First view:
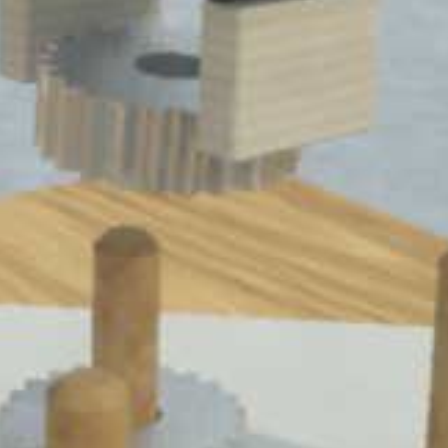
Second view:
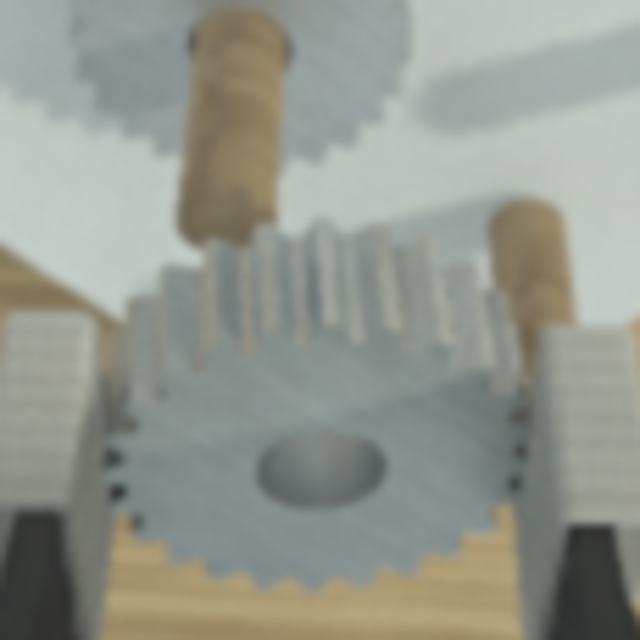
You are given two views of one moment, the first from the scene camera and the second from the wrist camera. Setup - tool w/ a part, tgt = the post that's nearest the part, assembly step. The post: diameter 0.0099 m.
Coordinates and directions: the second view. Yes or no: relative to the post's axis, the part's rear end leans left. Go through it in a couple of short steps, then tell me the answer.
Leading end at (313, 365)
10 mm back along its center line: (319, 454)
If it were straight, that would be at (310, 454)
The difference has a component of 9.1 px right
At about 11.73 px/mm, that's 9.1 / 11.73 = 0.8 mm
Its rear end leans asin(0.8 / 10) = 5° that way, so its leading end points left
=> no
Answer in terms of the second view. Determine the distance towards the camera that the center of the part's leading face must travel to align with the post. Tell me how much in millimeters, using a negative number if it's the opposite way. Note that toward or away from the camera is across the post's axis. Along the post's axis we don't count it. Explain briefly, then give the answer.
The second view: leading end at (313, 365), post at (224, 237)
The first view: leading end at (167, 146), post at (127, 232)
Let g be the gap along the axis, d the offset away from the second view's camera, and s the offset to the right in the second view
s ≈ 8.8 mm
In the second view it looks 10.8 mm out along the axis: 0.71 g + 0.71 d - 0.03 s = 10.8
In the first view it looks 11.9 mm out along the axis: 0.94 g - 0.21 d - 0.28 s = 11.9
Solving: g = 15.3 mm, d = 0.2 mm
=> 0.2
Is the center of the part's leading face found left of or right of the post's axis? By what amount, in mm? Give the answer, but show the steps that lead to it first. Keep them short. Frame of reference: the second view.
Leading end at (313, 365), post at (224, 237)
Gap along the axis ≈ 15.4 mm
Pushed straight on, it lands at (316, 244)
Its miss has a component of 92.0 px right
Scale that way ≈ 10.47 px/mm
Offset = 92.0 / 10.47 = 8.8 mm
=> 8.8 mm right
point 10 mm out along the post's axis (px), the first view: (129, 166)
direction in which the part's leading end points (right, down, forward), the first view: [-0.08, 0.94, 0.32]
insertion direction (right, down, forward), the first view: [-0.03, 0.96, 0.26]
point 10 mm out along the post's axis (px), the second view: (218, 314)
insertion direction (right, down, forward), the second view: [0.01, -0.73, 0.68]
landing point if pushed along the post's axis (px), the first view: (164, 251)
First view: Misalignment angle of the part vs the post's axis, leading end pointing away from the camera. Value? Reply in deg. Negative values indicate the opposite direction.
3
